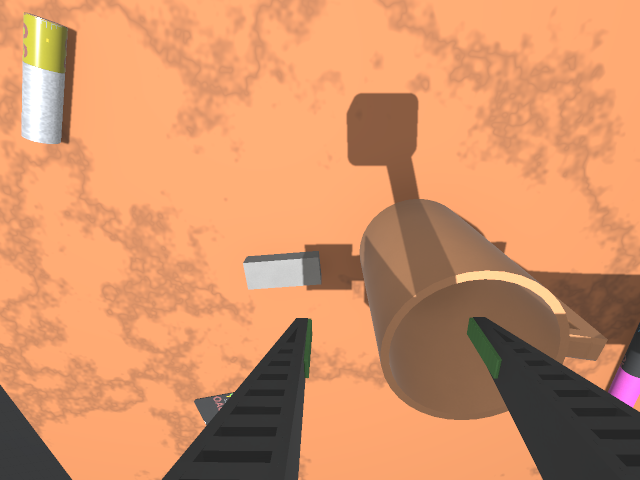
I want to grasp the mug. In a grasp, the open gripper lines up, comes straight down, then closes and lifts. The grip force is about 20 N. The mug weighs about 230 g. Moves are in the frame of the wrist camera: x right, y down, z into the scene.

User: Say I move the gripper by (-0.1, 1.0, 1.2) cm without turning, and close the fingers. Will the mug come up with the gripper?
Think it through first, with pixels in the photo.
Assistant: Open fingertips: (310, 342) and (451, 342)
Their height above the table: 9.5 cm
Way in: clear.
The fingers overlap it by 0.9 cm from their tips.
Width at the pads: 0.2 cm
Once gripped, the pads press on it head-on.
Weight: about 230 g
Center of mass: (442, 284), 4.2 cm horizontally from the middle of where it's gripped
The pads can hold that.
Answer: Yes

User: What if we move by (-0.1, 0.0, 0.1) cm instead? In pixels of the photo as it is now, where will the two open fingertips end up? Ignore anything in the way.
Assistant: (309, 324) and (464, 323)

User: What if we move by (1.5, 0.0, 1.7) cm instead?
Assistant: (346, 316) and (484, 315)

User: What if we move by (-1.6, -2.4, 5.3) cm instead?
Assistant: (285, 259) and (395, 258)
